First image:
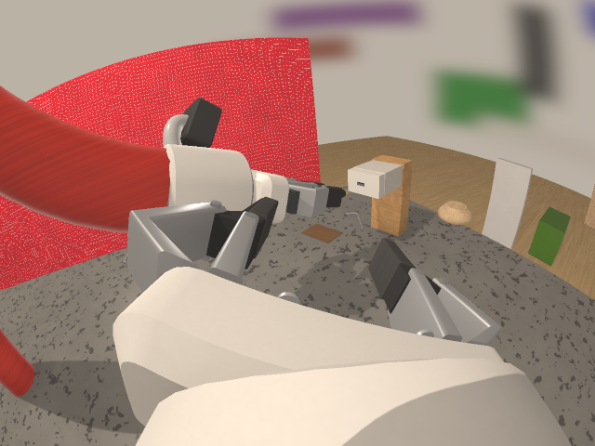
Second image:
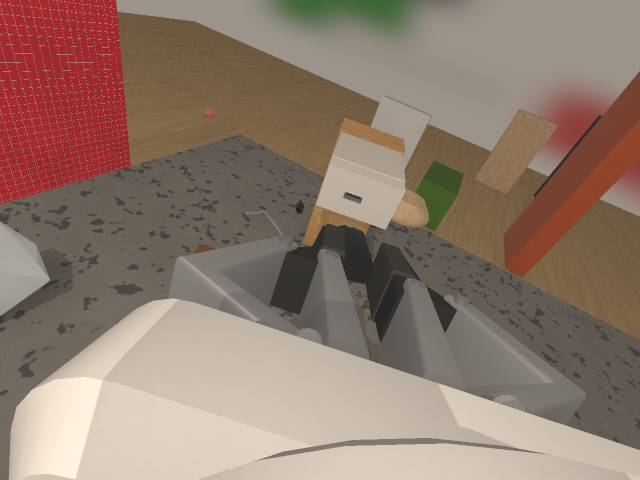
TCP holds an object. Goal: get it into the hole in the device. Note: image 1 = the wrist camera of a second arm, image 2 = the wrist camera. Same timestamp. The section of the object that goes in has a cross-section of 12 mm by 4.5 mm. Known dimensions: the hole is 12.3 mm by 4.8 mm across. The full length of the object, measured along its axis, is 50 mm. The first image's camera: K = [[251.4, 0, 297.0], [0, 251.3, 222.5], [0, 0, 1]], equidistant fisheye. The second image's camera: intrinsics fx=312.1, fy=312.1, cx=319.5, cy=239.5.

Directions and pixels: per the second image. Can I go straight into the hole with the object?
Not yet. Swing the object's back end 9 deg left and 10 deg away from the camera, pivoting on its tip. Then guide it straight in.
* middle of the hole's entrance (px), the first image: [360, 184]
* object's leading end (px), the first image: [345, 191]
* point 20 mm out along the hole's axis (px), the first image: [351, 188]
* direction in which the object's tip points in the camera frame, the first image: [0.66, -0.23, 0.72]
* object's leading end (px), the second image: [347, 225]
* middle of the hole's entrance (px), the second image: [352, 197]
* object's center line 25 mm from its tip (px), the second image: [351, 246]
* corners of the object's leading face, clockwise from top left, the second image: [338, 219], [358, 225], [356, 232], [336, 226]
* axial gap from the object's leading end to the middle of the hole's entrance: 34 mm
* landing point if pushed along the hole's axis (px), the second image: [352, 198]
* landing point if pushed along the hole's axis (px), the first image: [360, 184]
